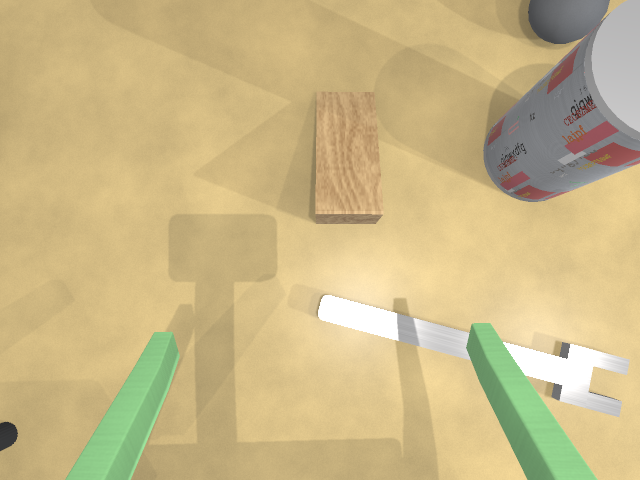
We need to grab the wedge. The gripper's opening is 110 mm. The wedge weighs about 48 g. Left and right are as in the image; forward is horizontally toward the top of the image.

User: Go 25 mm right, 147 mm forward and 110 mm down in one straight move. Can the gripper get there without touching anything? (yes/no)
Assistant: yes
